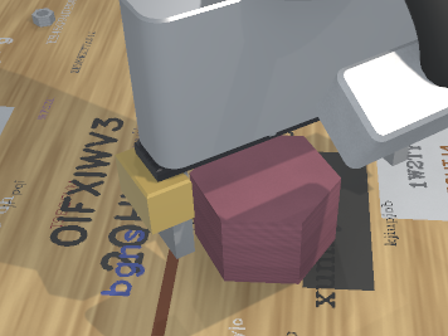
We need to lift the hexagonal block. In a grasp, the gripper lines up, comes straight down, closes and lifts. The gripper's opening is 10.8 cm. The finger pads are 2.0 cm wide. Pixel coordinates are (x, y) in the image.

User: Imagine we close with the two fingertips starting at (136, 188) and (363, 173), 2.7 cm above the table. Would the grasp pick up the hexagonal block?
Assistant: Yes.
